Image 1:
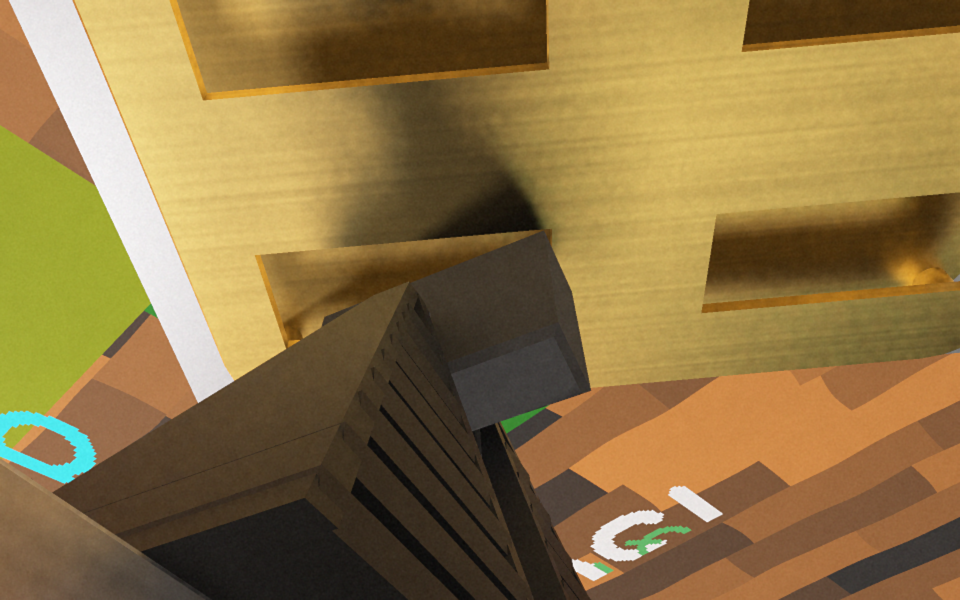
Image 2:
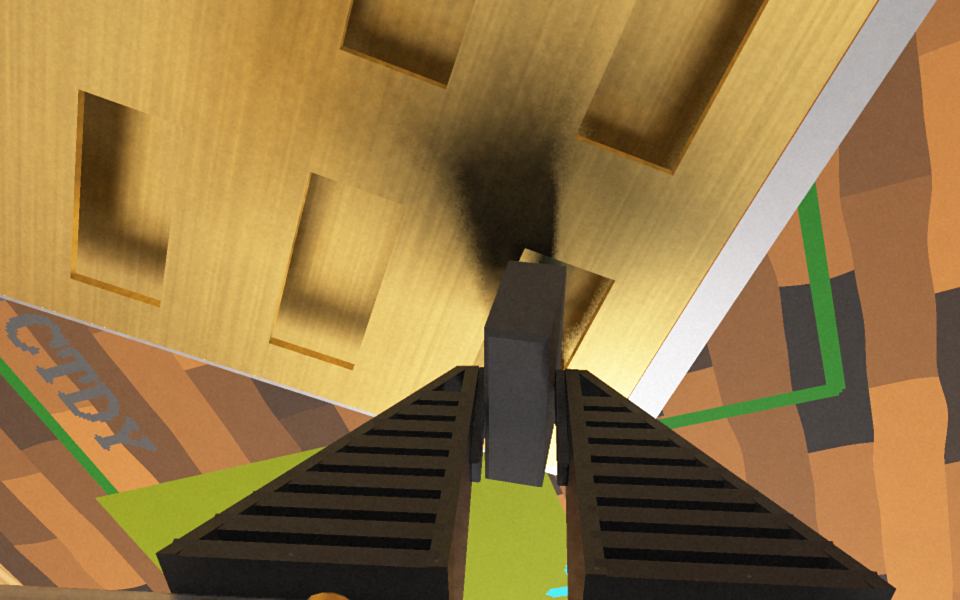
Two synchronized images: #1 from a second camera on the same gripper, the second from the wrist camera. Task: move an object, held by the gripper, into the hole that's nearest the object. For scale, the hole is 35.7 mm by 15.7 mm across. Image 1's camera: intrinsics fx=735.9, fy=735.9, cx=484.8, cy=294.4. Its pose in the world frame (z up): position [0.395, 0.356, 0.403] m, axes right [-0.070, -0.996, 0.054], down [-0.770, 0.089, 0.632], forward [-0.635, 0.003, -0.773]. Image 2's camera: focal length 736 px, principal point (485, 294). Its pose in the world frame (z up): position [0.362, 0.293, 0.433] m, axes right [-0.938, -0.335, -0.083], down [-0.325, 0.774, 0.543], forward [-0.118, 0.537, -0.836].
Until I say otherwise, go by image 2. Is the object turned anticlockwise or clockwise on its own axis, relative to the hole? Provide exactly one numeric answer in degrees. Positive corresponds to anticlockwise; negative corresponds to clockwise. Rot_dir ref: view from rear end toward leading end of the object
20
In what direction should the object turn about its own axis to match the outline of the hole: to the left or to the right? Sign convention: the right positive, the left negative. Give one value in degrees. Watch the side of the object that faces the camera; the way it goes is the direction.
20
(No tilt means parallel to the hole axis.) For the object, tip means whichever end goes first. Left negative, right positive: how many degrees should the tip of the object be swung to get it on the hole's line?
-7°
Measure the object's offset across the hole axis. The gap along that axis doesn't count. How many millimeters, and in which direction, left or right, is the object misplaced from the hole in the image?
1 mm, right
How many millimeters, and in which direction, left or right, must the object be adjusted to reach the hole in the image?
1 mm, left
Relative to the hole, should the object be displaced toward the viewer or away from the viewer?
Away from the viewer
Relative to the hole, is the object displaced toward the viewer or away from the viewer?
Toward the viewer
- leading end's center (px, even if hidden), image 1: (447, 300)
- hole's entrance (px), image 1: (411, 292)
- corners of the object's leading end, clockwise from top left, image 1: (334, 315), (539, 235), (562, 284), (364, 359)
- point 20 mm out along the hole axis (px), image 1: (407, 412)
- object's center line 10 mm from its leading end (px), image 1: (443, 349)
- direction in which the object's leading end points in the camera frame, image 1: [0.00, -0.54, 0.84]
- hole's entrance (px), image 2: (529, 346)
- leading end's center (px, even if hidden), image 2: (535, 335)
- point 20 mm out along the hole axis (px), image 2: (525, 426)
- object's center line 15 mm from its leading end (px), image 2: (520, 393)
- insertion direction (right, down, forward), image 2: [0.08, -0.54, 0.84]
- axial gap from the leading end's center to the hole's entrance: 3 mm
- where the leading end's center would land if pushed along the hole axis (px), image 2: (535, 325)
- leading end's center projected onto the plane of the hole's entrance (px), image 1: (446, 285)
